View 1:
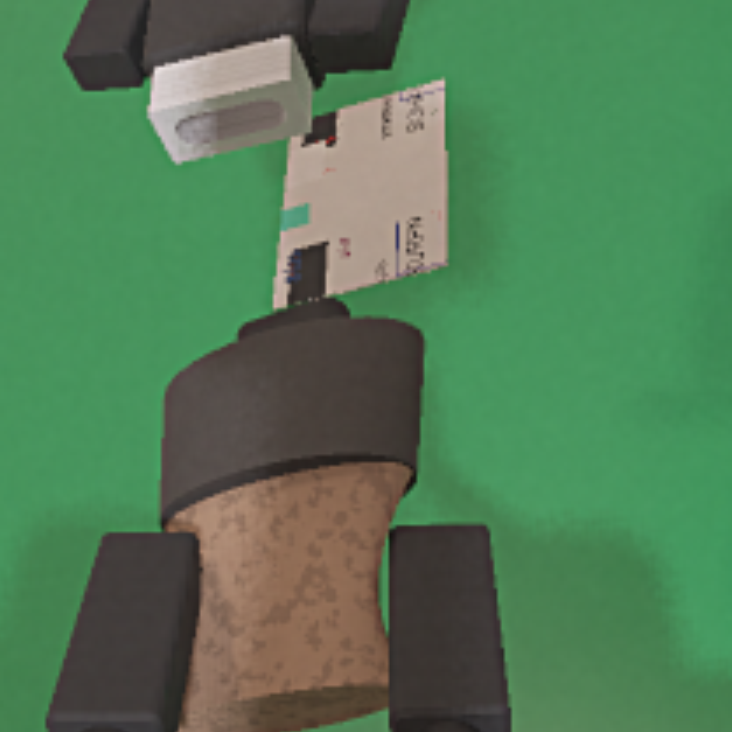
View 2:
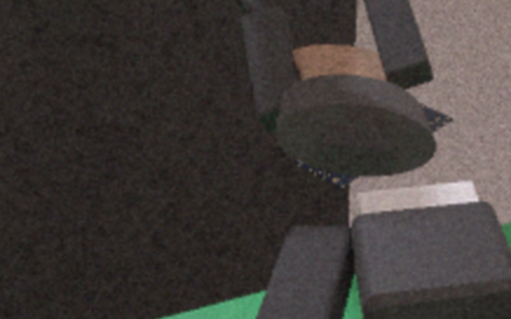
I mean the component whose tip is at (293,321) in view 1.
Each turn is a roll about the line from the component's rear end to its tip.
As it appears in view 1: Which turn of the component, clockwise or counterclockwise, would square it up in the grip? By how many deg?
clockwise, 26°
